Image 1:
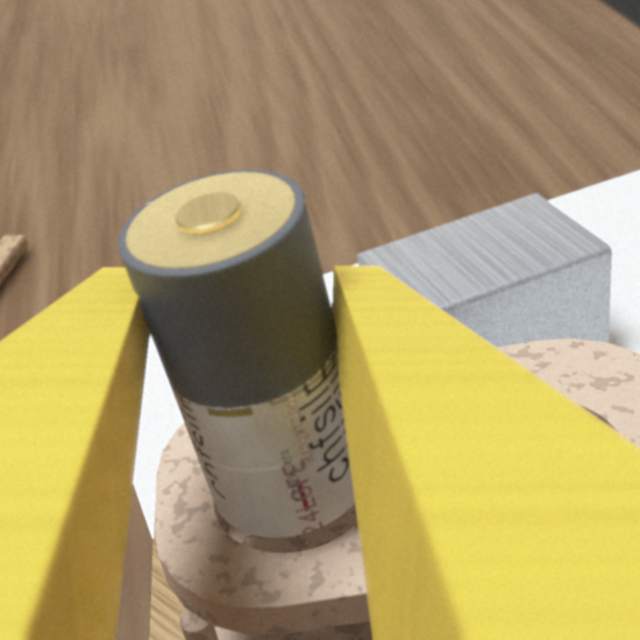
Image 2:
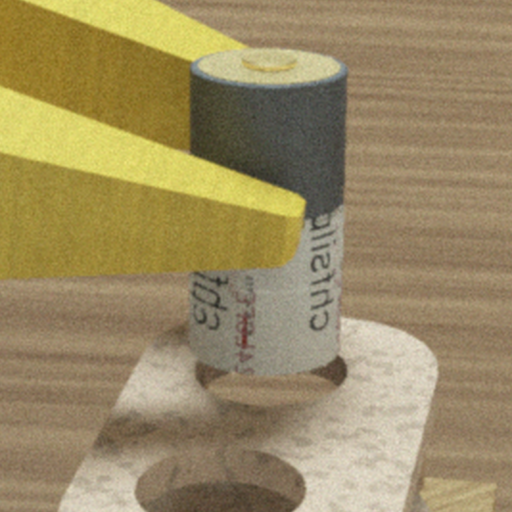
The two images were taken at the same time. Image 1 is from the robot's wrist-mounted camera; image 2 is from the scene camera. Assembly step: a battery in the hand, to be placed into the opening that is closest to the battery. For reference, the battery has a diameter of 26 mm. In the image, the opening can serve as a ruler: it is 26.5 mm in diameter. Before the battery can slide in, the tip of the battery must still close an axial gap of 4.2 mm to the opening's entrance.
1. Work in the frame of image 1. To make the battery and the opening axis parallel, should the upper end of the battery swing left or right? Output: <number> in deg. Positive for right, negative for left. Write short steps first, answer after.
Tip at [290, 476]
50 mm back along its center line: [209, 217]
If it were straight, that would be at [237, 210]
The difference has a component of 28.6 px left
At about 7.43 px/mm, that's 28.6 / 7.43 = 3.8 mm
Its upper end leans asin(3.8 / 50) = 4° that way, so its tip points right
Final answer: +4
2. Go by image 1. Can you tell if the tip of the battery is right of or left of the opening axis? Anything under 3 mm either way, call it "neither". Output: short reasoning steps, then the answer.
Tip at [290, 476], opening at [291, 490]
Gap along the axis ≈ 4.2 mm
Pushed straight in, it lands at [294, 495]
Its miss has a component of 1.7 px right
Scale that way ≈ 6.06 px/mm
Offset = 1.7 / 6.06 = 0.3 mm
Final answer: neither
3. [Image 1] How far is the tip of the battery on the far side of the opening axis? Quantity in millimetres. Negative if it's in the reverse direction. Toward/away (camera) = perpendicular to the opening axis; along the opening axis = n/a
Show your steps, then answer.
Image 1: tip at [290, 476], opening at [291, 490]
Image 2: tip at [264, 348], opening at [271, 369]
Let g be the gap along the axis, d the offset away from image 1's camera, and s the offset to the right in image 1
s ≈ 0.3 mm
In image 1 it looks 2.3 mm out along the axis: 0.71 g + 0.7 d = 2.3
In image 2 it looks -1.1 mm across the axis (right is positive): 0.99 d - 0.13 s = -1.1
Solving: g = 4.3 mm, d = -1.1 mm
Final answer: -1.1
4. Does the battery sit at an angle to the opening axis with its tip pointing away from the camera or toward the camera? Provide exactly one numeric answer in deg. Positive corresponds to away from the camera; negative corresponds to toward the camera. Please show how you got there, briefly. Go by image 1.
If it were straight, the battery would be seen about 46° from end-on
It's seen about 46° from end-on
Its upper end leans 46 - 46 = 0°
Final answer: 0
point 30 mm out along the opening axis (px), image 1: [263, 347]
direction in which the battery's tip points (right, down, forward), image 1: [0.24, 0.79, 0.56]
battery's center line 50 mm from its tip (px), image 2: [269, 65]
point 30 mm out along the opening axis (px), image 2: [272, 209]
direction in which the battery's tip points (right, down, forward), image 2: [-0.03, 0.96, 0.28]
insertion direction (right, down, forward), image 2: [-0.03, 0.94, 0.35]
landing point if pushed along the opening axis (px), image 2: [264, 370]
